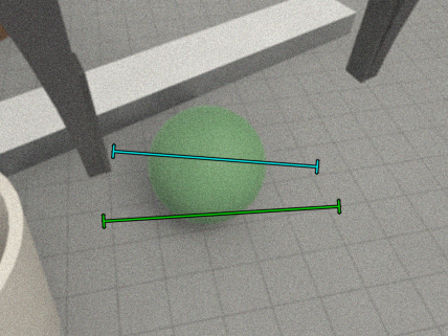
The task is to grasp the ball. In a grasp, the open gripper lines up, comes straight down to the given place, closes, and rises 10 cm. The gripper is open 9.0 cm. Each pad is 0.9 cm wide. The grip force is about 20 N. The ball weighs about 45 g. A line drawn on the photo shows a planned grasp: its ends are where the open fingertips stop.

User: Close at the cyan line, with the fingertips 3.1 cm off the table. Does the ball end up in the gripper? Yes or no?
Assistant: Yes
